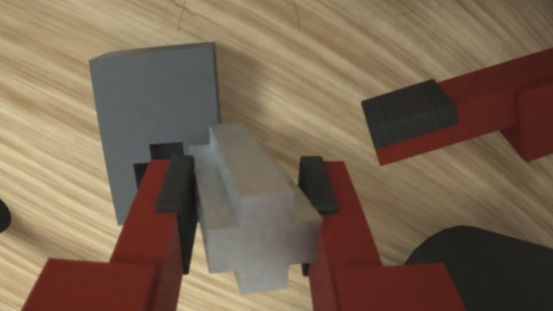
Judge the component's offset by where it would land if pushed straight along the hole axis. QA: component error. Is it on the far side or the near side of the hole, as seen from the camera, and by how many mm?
Near side, 11.6 mm
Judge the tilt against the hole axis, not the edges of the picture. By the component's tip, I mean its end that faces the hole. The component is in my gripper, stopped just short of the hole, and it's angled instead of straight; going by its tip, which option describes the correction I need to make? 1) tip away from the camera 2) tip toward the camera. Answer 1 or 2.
2
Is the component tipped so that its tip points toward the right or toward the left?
Its tip points toward the left.
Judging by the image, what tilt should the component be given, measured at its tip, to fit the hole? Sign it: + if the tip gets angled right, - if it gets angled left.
9°
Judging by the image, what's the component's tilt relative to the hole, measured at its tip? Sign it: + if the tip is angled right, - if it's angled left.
-9°
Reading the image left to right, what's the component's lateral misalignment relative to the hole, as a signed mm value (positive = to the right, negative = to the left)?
+16.5 mm
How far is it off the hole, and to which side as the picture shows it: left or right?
16.5 mm to the right
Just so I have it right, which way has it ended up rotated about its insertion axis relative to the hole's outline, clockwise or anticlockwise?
Clockwise
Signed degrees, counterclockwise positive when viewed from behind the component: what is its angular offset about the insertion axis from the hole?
-3
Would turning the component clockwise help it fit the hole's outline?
No.
